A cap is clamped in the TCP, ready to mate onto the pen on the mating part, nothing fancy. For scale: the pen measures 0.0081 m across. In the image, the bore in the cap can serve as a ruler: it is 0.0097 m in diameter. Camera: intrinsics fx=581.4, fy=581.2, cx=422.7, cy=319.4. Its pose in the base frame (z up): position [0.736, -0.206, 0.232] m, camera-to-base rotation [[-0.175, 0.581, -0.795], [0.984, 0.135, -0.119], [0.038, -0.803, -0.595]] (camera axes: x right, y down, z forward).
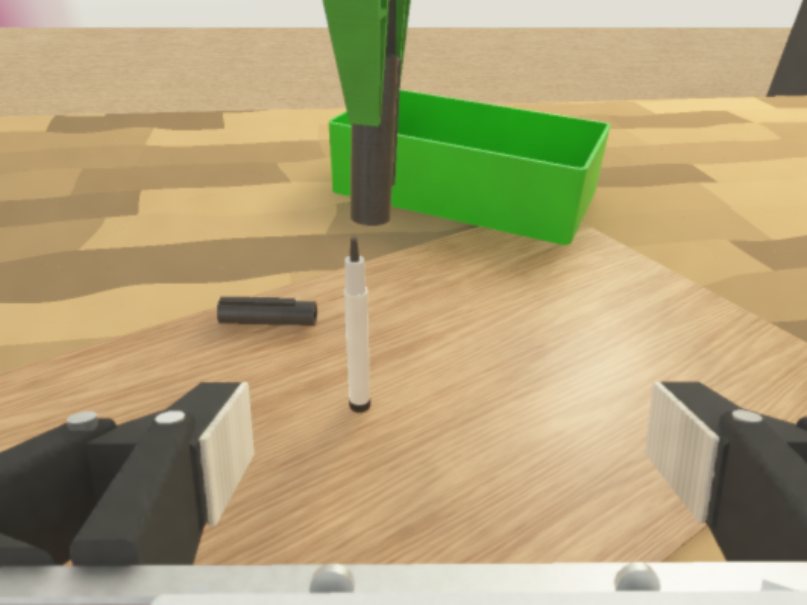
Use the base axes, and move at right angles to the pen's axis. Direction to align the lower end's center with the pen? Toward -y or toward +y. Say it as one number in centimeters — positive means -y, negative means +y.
0.99
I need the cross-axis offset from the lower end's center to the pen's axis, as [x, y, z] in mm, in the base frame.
[-12.9, -9.9, 0.0]
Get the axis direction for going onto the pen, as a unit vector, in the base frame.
[0.00, 0.00, -1.00]
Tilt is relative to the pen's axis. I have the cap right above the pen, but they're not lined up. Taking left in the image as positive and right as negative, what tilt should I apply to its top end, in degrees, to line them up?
3°
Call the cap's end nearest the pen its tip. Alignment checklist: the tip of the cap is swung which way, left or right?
left
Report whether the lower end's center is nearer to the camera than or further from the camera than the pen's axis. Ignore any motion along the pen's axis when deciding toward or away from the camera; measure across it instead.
Nearer
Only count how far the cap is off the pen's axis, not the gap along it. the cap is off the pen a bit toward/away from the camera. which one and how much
toward, 15.1 mm
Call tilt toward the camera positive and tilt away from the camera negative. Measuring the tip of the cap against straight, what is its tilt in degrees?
+7°
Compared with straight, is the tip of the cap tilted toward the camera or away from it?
The tip is tilted 7° toward the camera.
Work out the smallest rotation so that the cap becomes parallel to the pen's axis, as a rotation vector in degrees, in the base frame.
[1, 7, 0]
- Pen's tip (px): (353, 238)
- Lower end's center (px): (370, 218)
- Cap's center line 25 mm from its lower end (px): (372, 143)
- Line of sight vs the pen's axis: 61°
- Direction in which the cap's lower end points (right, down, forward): [-0.07, 0.87, 0.49]
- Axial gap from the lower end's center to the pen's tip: 1.57 cm
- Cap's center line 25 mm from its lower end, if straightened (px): (369, 146)
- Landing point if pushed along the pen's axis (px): (371, 259)
